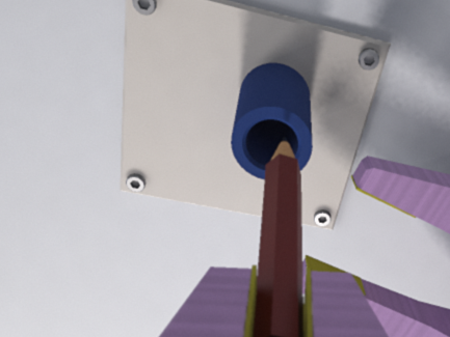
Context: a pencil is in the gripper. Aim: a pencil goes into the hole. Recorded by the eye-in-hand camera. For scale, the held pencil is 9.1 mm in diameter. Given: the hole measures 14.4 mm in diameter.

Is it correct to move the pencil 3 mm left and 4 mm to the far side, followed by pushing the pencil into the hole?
Yes. It's already straight, so go ahead.
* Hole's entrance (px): (272, 145)
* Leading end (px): (284, 138)
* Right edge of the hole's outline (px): (298, 147)
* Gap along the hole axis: 3 mm
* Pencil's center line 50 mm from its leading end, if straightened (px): (281, 251)
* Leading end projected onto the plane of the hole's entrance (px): (284, 133)
